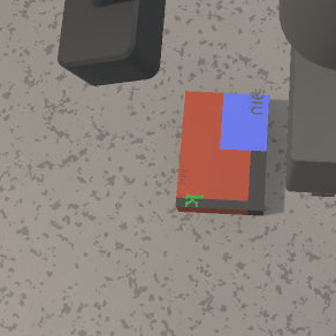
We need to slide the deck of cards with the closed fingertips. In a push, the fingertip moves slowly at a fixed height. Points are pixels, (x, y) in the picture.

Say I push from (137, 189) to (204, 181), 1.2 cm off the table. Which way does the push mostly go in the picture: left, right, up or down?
right

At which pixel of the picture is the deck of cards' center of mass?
(224, 153)

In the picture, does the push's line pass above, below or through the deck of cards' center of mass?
Below it

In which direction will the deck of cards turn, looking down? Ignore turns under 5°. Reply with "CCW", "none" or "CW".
CCW
